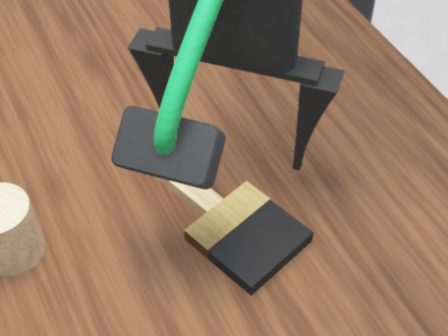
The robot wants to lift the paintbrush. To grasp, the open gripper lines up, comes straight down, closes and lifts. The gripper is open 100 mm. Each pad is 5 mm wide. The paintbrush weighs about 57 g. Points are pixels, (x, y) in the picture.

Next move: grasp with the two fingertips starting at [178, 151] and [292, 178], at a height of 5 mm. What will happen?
The fingers miss it, and close on air.
